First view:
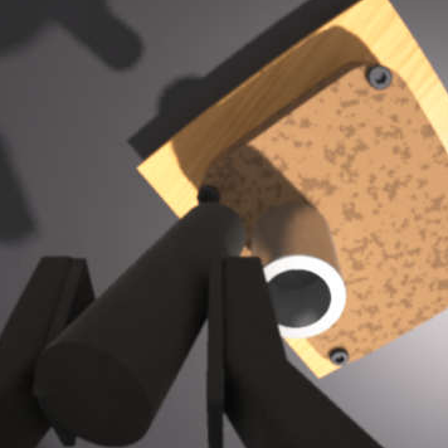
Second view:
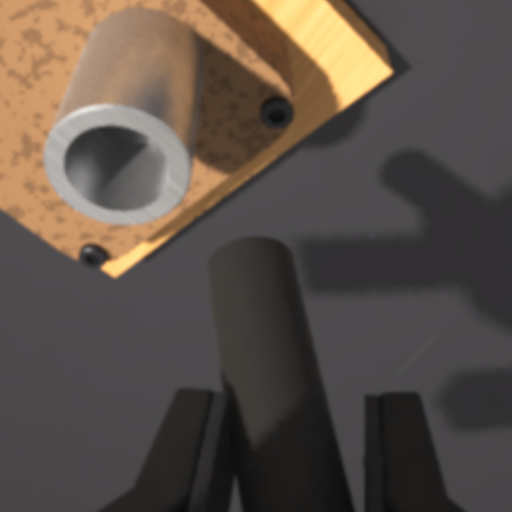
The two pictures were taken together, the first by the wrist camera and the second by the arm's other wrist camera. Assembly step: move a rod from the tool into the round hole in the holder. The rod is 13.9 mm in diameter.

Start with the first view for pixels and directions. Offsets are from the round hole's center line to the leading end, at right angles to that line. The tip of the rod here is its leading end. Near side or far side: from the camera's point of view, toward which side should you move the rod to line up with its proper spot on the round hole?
Far side

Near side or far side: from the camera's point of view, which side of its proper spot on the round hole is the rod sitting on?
Near side

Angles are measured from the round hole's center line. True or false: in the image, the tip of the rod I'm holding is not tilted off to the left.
True

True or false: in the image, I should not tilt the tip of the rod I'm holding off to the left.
False

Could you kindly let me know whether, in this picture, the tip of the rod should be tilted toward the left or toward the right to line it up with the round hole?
The tip should be tilted toward the left.

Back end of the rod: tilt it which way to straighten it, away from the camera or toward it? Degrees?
Away from the camera, 6°

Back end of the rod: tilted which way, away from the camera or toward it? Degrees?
Toward the camera, 6°

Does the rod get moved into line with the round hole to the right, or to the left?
right
